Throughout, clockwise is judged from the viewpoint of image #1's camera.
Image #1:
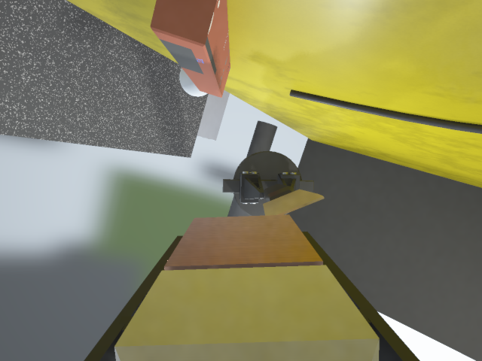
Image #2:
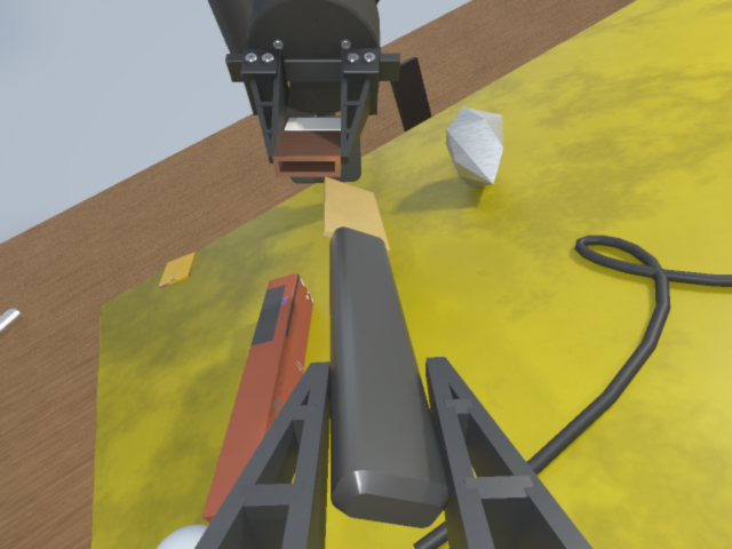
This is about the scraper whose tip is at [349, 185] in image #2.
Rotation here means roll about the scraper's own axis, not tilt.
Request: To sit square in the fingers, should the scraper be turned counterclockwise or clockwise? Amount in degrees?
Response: clockwise, 23°
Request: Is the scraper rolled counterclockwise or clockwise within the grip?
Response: counterclockwise
